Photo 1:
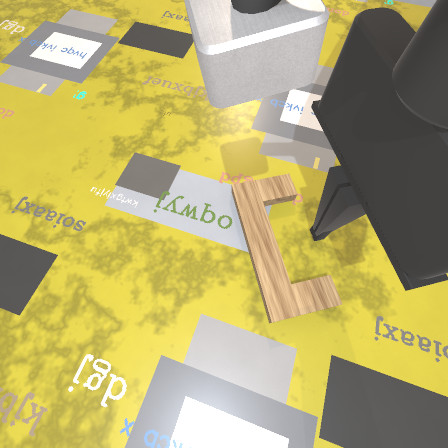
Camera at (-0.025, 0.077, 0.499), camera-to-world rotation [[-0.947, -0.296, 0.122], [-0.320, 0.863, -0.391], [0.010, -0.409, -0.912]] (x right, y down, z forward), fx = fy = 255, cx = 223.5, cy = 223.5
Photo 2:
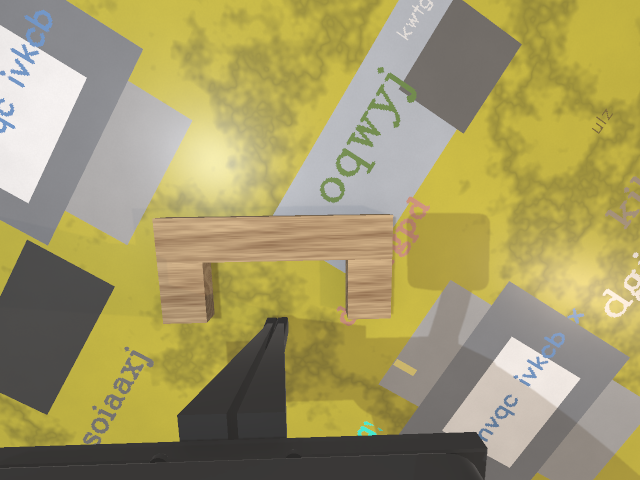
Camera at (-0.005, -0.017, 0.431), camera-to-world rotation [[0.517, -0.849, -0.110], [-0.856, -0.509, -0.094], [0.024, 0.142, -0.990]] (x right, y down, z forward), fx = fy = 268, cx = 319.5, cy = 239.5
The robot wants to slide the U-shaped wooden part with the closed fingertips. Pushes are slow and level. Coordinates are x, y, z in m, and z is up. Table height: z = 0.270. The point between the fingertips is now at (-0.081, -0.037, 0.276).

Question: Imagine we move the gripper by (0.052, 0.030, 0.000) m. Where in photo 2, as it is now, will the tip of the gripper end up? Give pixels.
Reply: (277, 227)

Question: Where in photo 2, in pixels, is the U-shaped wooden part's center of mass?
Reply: (277, 255)

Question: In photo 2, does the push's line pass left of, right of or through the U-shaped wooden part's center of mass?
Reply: Through it

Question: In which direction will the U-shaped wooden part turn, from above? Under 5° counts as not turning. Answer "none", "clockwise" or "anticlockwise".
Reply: none

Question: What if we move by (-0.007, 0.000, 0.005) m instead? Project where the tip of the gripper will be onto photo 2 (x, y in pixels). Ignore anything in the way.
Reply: (271, 338)

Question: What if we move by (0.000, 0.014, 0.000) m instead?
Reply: (257, 314)
